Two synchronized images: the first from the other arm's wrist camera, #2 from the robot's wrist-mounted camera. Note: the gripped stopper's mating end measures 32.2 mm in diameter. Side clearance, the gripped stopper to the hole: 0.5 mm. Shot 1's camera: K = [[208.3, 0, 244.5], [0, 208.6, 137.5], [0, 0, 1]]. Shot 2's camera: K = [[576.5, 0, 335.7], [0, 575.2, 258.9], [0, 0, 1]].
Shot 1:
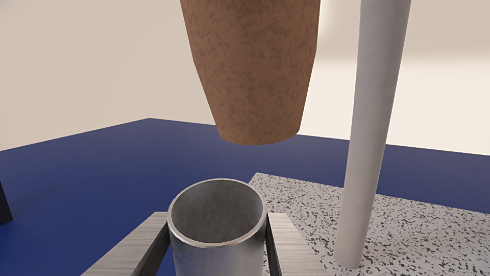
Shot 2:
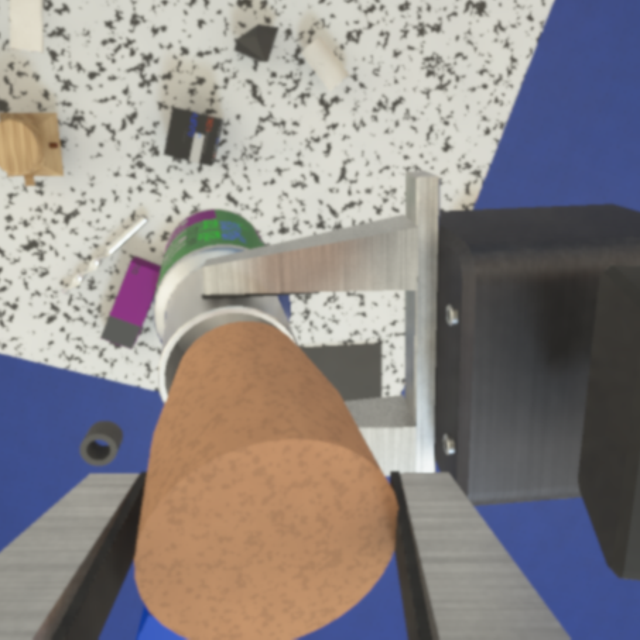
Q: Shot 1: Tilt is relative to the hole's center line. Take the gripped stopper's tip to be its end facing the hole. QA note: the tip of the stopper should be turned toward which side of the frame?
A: Left

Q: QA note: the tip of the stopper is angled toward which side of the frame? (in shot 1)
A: Right

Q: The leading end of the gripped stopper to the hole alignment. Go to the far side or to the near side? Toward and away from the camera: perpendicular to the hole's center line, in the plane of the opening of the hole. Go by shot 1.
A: far side

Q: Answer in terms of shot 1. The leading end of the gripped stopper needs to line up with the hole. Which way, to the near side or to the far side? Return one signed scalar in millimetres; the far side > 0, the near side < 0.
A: 1

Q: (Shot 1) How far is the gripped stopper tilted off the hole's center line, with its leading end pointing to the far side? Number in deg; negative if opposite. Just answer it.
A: 1
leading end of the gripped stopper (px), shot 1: (258, 127)
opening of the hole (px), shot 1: (218, 205)
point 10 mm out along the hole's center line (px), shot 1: (217, 182)
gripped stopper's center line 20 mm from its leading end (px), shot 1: (253, 59)
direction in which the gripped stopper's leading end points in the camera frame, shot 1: [0.09, 0.91, 0.40]
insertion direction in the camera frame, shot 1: [-0.02, 0.92, 0.39]
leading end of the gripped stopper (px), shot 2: (242, 378)
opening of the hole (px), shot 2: (232, 375)
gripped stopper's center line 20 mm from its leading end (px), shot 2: (254, 443)
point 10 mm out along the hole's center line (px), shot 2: (235, 393)
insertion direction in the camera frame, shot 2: [-0.23, -0.24, 0.94]
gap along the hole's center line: 31 mm
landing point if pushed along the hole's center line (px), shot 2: (232, 323)
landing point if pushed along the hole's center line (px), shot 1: (255, 207)
